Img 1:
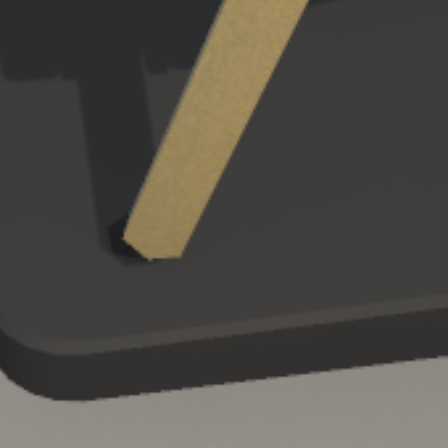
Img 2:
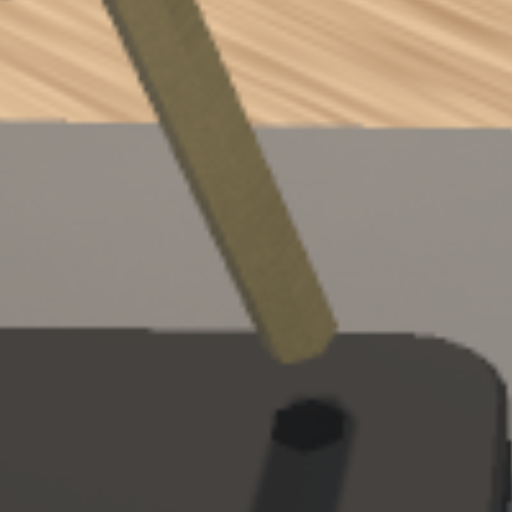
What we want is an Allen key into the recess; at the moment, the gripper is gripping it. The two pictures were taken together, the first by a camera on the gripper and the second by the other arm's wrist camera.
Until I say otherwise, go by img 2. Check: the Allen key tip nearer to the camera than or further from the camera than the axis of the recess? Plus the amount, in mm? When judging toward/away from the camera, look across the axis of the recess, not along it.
4 mm further
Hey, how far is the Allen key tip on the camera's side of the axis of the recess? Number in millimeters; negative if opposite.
-4
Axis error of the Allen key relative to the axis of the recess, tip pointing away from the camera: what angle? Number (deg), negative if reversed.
-3
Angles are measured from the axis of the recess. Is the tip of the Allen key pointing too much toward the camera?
Yes
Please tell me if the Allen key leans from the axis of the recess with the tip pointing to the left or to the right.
Right
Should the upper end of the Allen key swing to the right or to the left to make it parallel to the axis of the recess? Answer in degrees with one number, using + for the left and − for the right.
-14
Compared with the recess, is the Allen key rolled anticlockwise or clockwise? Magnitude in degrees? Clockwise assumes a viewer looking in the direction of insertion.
22° clockwise
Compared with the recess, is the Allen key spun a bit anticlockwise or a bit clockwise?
clockwise
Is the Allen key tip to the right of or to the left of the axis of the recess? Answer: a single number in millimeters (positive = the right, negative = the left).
0
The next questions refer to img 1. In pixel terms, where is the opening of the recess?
(138, 235)
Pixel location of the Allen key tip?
(153, 237)
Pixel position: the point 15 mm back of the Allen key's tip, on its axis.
(203, 130)
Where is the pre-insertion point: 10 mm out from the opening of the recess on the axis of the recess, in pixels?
(141, 172)
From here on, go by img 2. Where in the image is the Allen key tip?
(303, 341)
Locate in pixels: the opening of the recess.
(308, 425)
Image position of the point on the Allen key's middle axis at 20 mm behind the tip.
(216, 149)
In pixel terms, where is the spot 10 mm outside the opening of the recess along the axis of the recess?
(298, 333)
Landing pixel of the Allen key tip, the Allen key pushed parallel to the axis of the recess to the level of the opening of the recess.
(308, 389)
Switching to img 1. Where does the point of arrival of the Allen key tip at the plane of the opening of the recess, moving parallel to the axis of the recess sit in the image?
(152, 270)
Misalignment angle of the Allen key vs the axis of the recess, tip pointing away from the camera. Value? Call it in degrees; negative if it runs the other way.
-3
